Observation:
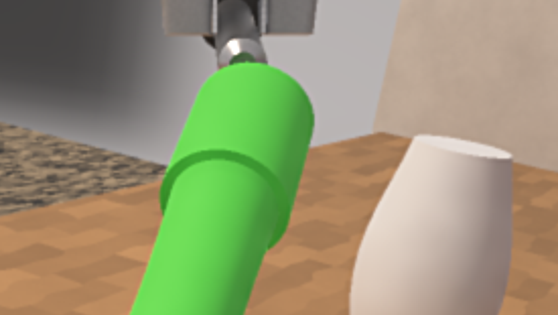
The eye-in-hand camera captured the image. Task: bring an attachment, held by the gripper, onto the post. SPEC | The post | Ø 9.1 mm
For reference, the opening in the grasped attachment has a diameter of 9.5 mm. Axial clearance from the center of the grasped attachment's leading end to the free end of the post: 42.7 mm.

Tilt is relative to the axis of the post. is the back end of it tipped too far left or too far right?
left

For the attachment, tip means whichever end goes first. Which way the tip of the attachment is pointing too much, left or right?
It points too much to the right.

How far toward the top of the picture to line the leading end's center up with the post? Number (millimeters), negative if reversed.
0

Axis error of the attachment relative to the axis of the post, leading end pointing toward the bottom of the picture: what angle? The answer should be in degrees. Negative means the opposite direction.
-19.5

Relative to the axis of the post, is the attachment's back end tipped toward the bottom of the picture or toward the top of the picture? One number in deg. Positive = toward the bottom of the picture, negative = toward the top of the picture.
19.5

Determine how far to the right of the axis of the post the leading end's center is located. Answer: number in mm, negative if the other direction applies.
0
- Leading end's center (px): (254, 117)
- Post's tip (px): (242, 66)
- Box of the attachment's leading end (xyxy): [195, 61, 314, 168]
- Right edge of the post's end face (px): (257, 66)
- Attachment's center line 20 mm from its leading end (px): (227, 196)
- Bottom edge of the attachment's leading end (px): (255, 168)
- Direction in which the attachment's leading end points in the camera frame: [0.23, -0.71, 0.67]
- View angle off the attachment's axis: 33.0 degrees
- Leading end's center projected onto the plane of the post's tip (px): (242, 66)
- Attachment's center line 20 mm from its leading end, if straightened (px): (261, 150)
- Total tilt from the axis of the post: 23.3 degrees
